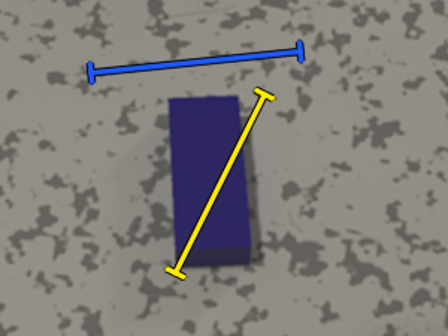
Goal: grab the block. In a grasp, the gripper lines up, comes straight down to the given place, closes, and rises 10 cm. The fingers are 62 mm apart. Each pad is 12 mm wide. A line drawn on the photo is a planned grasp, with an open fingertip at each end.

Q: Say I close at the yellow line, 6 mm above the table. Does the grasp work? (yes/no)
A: yes
